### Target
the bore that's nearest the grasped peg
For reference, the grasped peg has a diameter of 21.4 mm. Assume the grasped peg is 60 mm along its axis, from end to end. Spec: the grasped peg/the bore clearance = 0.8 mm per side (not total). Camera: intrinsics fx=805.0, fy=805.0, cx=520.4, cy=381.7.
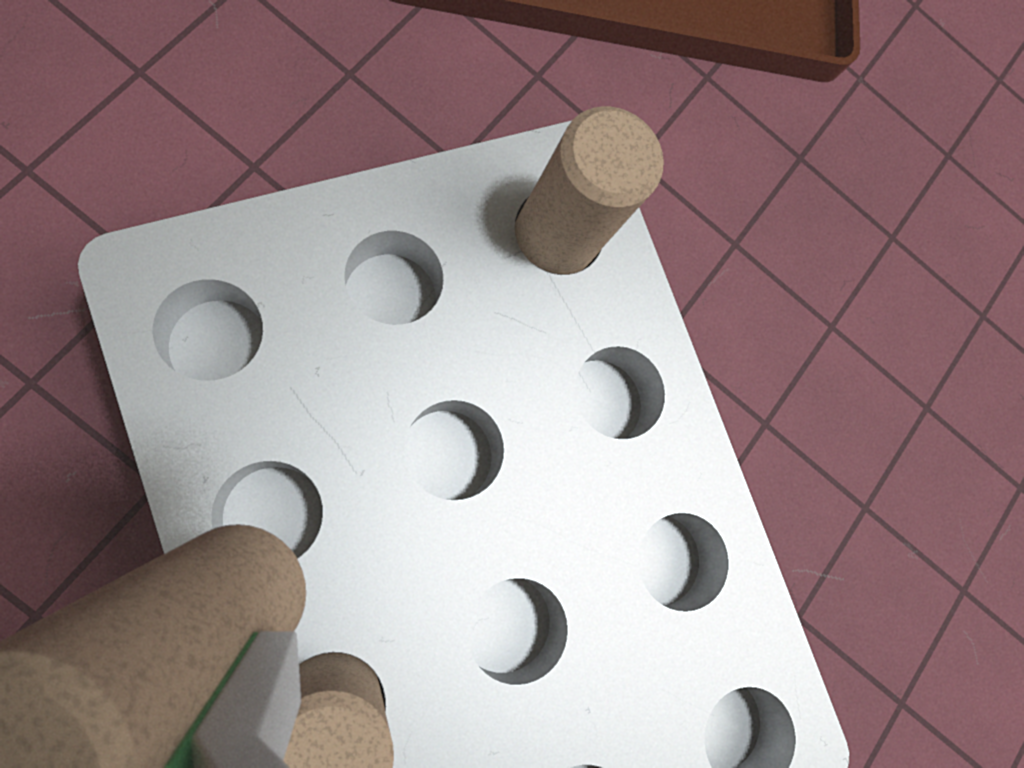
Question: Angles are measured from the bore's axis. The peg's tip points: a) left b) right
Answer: b
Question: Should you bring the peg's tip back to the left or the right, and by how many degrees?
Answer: The left, 12°
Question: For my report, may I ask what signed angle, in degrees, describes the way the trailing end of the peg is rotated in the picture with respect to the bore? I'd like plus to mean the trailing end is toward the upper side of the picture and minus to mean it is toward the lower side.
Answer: -12°
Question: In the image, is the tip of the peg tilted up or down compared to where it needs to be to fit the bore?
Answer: up
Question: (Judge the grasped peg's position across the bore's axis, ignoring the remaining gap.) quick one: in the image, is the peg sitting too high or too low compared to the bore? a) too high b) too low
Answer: b
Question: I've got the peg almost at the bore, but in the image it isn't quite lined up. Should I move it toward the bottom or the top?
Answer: top
